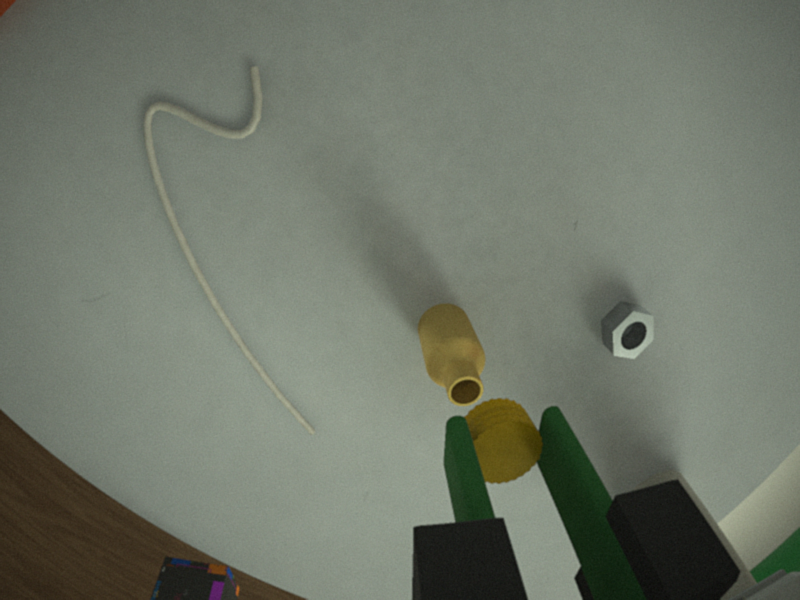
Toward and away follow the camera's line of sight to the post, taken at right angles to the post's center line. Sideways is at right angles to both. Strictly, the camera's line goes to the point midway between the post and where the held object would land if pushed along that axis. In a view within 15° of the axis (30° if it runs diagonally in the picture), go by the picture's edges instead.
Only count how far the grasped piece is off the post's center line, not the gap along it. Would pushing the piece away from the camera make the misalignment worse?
No
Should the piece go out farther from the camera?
Yes
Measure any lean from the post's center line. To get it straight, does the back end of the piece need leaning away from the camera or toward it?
Away from the camera
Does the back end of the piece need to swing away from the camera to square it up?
Yes
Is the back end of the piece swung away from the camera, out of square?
No
